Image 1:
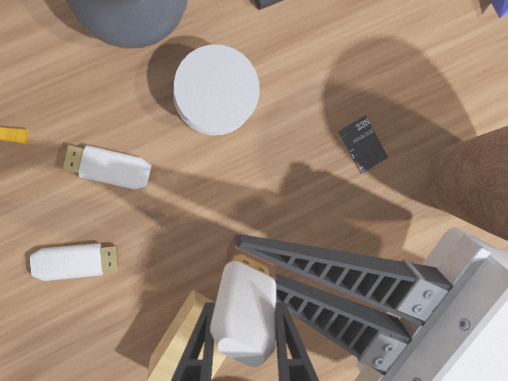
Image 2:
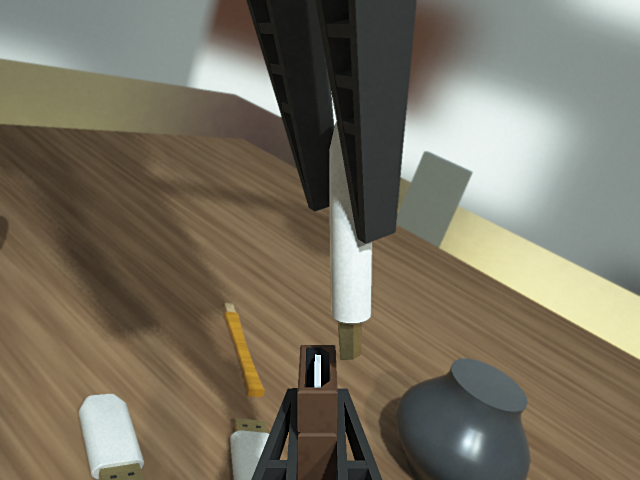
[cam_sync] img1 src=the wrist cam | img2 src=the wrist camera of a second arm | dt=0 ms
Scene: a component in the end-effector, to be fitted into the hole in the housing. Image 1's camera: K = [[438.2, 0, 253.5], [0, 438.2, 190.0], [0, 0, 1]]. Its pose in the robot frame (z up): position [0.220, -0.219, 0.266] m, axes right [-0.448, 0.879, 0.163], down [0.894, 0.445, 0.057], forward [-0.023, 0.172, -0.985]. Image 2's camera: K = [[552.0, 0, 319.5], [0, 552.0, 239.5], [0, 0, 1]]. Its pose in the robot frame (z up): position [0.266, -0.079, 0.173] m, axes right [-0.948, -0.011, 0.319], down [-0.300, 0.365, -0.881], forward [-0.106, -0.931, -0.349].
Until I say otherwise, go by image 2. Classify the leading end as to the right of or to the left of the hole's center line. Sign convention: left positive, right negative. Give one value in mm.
-6.7

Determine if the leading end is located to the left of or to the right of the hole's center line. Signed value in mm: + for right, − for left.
6.7

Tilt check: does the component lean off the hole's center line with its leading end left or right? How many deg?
right, 1°

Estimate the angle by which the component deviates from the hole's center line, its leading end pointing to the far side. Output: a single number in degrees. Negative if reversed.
-4

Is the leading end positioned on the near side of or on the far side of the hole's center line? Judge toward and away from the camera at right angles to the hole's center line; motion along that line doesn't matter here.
far side

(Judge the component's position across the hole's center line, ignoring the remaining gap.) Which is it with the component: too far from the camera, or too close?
Too far from the camera, 3.4 mm.
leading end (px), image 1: [251, 265]
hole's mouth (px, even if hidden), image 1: [250, 278]
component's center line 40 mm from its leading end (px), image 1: [243, 336]
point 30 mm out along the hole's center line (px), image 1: [251, 329]
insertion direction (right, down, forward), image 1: [-0.02, -0.33, 0.94]
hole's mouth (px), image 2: [317, 366]
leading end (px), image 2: [349, 343]
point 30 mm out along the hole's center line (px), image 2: [318, 234]
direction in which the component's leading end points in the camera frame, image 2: [0.01, 0.95, 0.30]
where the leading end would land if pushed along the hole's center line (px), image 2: [349, 358]
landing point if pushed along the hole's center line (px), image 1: [251, 260]

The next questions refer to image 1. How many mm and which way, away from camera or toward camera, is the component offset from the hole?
7.5 mm toward the camera.
